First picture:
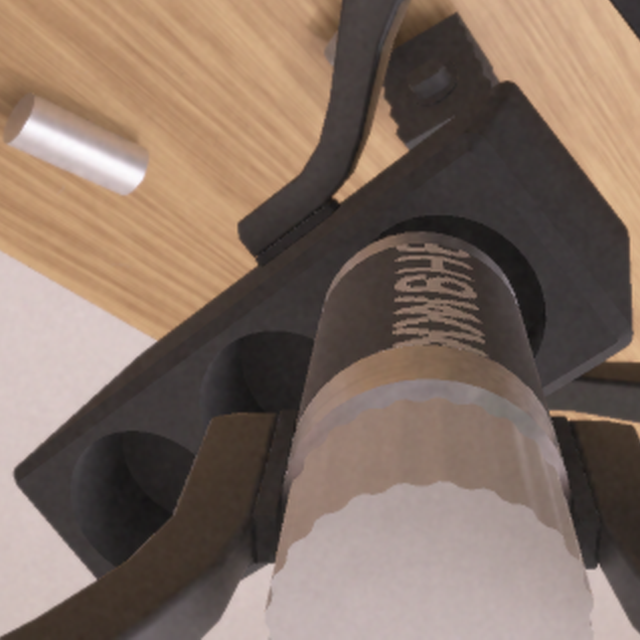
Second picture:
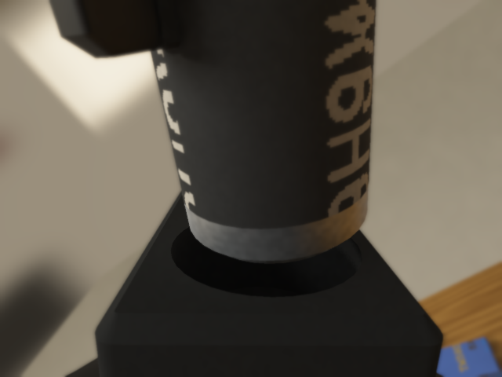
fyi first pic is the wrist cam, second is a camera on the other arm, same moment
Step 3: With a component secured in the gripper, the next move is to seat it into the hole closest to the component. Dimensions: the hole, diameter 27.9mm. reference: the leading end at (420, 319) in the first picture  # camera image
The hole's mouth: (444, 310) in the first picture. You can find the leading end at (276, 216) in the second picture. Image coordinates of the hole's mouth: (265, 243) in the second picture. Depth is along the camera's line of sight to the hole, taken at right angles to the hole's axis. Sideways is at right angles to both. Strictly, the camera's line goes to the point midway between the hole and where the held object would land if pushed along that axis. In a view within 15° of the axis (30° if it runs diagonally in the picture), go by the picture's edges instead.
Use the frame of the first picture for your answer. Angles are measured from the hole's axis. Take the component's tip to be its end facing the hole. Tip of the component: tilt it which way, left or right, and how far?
12° to the right
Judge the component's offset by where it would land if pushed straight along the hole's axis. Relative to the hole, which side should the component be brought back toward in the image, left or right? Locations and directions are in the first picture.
Right
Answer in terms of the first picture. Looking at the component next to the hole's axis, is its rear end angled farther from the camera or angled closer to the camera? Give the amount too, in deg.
Closer, 5 degrees
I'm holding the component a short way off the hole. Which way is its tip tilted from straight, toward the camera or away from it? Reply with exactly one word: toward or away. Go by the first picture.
away
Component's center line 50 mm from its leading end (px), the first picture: (428, 578)
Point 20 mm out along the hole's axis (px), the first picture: (414, 380)
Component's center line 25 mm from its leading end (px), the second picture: (260, 41)
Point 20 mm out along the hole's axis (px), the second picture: (270, 107)
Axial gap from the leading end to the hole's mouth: 3.6 mm
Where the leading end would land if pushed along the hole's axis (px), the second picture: (275, 238)
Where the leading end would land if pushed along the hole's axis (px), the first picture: (425, 308)
